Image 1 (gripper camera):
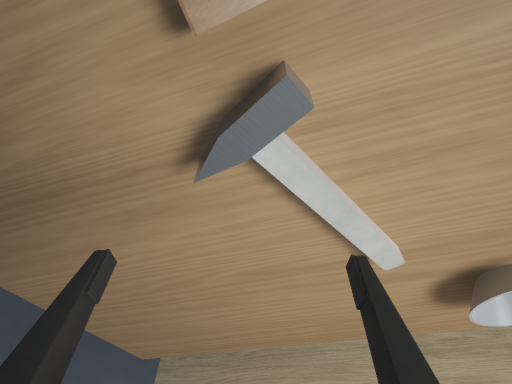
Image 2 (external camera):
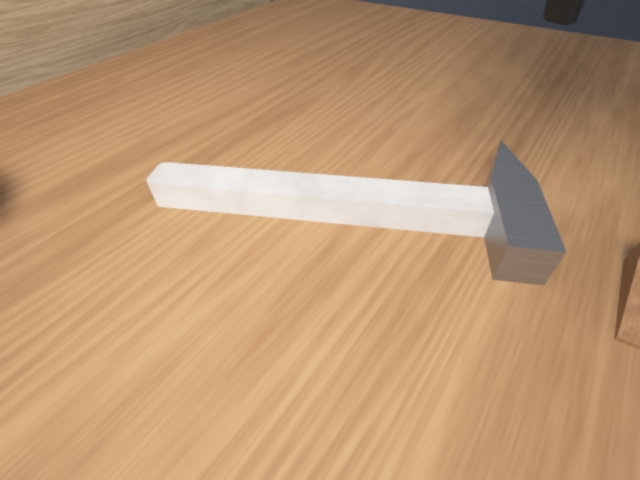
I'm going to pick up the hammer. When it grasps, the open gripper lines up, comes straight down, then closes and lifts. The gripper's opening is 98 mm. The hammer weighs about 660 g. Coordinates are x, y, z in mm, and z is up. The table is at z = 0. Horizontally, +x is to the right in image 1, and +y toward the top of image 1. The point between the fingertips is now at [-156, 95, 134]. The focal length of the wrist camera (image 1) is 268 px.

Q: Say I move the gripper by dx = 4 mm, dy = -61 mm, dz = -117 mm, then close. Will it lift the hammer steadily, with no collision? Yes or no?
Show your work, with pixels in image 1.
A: Open fingertips: [195, 182] and [305, 185]
Their height above the table: 17 mm
Way in: a finger hits the hammer at [307, 184].
Answer: No
